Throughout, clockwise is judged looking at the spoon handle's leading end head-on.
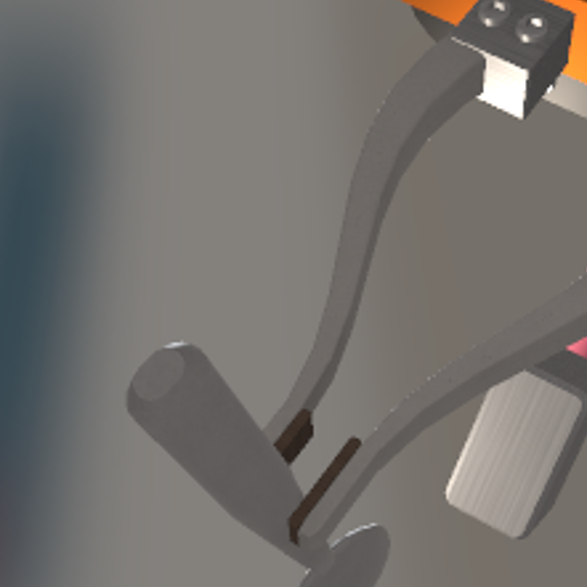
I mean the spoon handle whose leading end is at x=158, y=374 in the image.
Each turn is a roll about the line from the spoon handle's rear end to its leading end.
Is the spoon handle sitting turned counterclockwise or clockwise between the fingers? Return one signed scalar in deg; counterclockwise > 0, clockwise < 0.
-10
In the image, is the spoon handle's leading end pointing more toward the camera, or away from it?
toward
